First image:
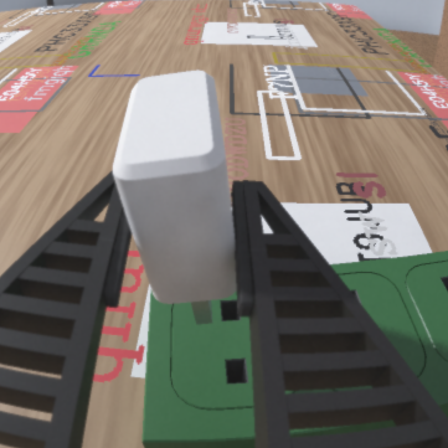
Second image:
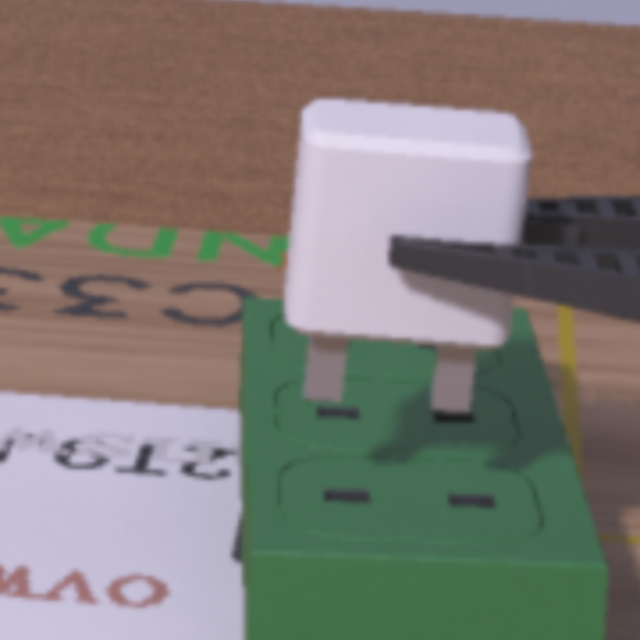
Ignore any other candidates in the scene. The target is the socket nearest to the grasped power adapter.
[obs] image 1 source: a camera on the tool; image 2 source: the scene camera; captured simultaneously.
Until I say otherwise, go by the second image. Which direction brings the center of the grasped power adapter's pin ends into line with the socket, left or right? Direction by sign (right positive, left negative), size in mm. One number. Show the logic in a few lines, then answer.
Tip at [386, 402], socket at [409, 498]
Gap along the axis ≈ 20.8 mm
Pushed straight in, it lands at [379, 516]
Its miss has a component of 28.7 px left
Scale that way ≈ 5.73 px/mm
Offset = 28.7 / 5.73 = 5.0 mm
So: 5.0

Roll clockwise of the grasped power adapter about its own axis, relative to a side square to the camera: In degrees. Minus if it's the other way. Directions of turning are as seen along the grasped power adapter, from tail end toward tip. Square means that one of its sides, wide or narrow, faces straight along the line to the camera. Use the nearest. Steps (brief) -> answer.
Across its tip, its midline runs from [304, 395] to [467, 408]
Square to the camera, that would run from [304, 392] to [467, 412]
So it's rolled about 5° counterclockwise
So: -5

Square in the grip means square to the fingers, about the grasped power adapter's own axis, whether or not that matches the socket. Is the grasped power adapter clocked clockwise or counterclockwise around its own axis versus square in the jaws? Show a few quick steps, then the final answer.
Across its tip, its midline runs from [304, 395] to [467, 408]
Square in the fingers, that would run from [304, 393] to [468, 410]
So it's rolled about 3° counterclockwise
So: counterclockwise

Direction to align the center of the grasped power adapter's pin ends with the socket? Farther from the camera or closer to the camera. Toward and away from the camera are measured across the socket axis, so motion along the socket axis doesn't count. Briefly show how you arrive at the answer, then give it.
The second image: tip at [386, 402], socket at [409, 498]
The first image: tip at [202, 281], socket at [233, 339]
Let g be the gap along the axis, d the offset away from the second image's camera, and s the offset to the right in the second image
s ≈ -5.0 mm
In the second image it looks 15.8 mm out along the axis: 0.92 g + 0.38 d = 15.8
In the first image it looks -9.3 mm across the axis (right is positive): 1.0 d + 0.07 s = -9.3
Solving: g = 20.9 mm, d = -9.0 mm
So: farther

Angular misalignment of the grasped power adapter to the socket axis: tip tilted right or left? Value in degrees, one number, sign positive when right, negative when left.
-3

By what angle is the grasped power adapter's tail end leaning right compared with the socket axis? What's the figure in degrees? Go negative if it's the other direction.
3

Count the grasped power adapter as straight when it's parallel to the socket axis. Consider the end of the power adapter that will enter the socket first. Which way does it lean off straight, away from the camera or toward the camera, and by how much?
Away from the camera, 6°

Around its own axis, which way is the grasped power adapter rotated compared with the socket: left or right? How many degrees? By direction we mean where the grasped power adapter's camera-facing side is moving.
0 degrees
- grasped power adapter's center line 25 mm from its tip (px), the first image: [189, 212]
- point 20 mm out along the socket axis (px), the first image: [236, 297]
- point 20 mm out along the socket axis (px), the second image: [415, 390]
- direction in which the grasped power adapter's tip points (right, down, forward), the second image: [-0.09, 0.96, 0.28]
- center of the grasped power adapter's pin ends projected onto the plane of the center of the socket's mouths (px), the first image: [203, 325]
